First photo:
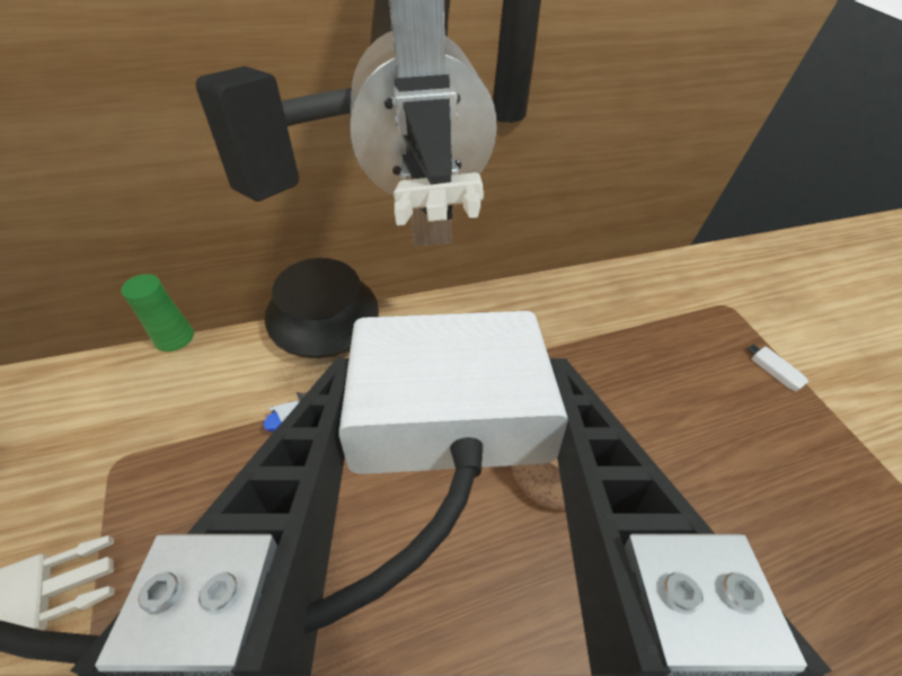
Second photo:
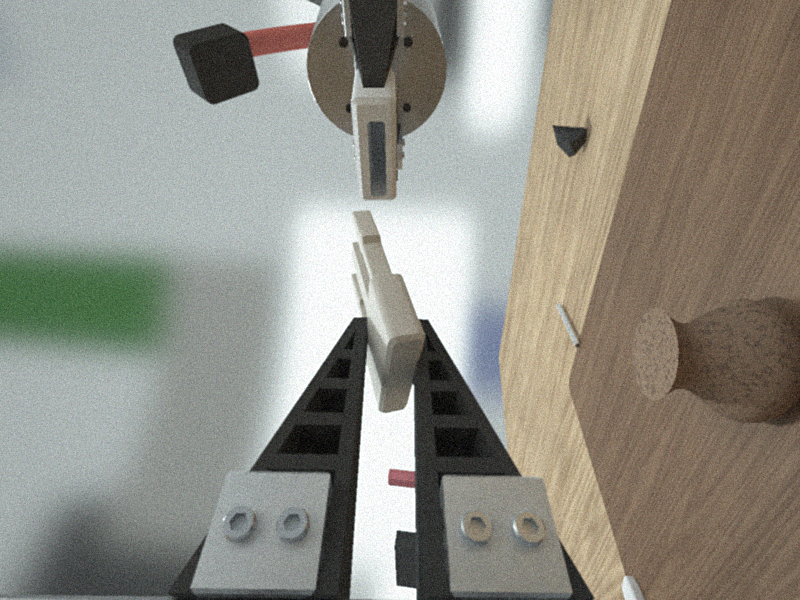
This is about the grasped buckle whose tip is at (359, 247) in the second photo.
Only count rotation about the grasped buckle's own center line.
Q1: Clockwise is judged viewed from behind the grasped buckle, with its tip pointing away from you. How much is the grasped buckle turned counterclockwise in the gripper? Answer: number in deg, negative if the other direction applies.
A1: -4.2
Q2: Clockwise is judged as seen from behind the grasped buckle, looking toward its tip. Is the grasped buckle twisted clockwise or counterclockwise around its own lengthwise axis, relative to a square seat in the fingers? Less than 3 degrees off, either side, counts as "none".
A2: Clockwise
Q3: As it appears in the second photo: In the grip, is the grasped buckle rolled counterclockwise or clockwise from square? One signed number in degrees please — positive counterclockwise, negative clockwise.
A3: -4.2
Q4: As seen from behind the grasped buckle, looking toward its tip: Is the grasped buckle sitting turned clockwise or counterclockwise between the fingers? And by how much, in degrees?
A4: 4.2 degrees clockwise
